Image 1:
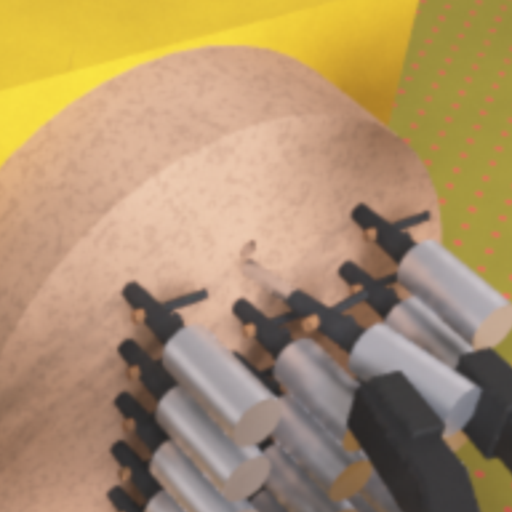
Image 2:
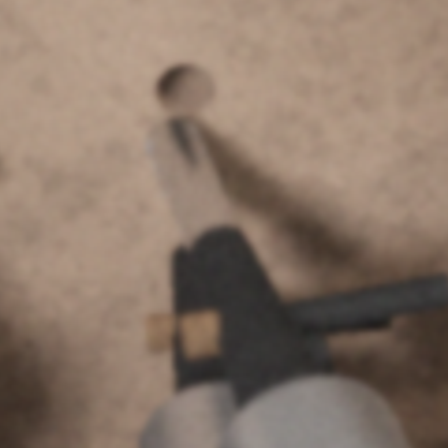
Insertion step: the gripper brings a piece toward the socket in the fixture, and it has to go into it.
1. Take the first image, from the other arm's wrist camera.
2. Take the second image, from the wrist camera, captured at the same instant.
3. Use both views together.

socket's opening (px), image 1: (248, 249)
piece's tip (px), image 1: (247, 266)
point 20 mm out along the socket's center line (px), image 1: (308, 305)
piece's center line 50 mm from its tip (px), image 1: (441, 398)
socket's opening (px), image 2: (185, 89)
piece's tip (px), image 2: (171, 140)
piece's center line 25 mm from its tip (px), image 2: (272, 374)
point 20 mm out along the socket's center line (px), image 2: (208, 278)
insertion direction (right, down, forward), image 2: [-0.12, -0.70, 0.71]
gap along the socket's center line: 2 mm
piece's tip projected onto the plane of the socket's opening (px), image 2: (169, 122)
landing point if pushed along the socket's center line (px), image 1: (241, 261)
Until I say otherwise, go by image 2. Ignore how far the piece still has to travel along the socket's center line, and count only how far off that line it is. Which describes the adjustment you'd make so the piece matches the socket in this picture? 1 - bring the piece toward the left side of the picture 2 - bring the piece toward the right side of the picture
2
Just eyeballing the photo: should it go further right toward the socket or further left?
It should go further right.
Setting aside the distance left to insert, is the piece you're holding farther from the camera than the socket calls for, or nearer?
Farther
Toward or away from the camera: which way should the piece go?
Toward the camera
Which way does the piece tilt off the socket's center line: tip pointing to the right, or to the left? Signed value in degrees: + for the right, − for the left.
-10
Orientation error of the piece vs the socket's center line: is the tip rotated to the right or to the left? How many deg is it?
left, 10°
